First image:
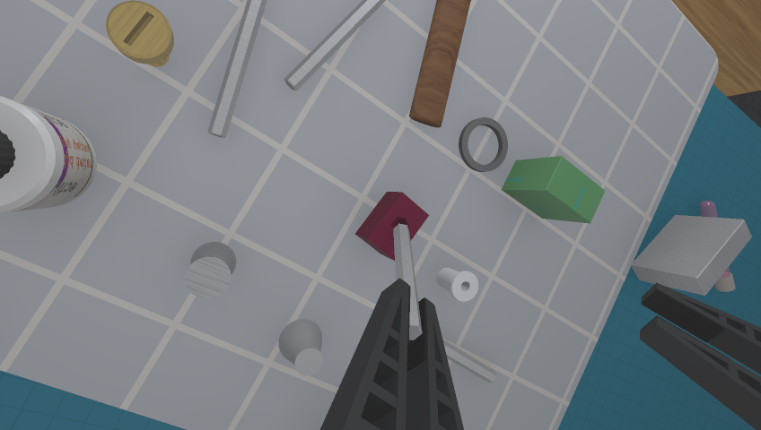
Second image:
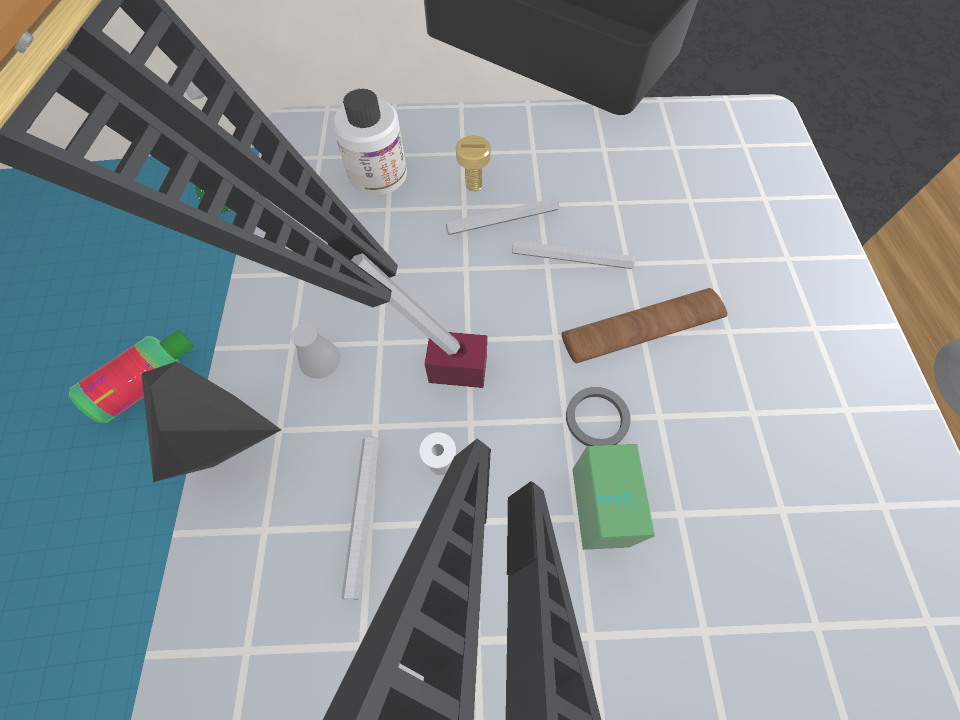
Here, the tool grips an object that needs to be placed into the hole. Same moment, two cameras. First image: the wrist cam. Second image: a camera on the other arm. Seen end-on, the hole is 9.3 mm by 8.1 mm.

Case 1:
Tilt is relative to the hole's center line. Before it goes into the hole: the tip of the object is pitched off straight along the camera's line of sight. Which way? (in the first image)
Away from the lens
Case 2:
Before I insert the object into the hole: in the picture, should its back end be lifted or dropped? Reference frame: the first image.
Lifted
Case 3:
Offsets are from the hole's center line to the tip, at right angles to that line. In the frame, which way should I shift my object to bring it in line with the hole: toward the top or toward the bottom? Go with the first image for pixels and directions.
top
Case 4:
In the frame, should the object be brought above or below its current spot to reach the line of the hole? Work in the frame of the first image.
Above
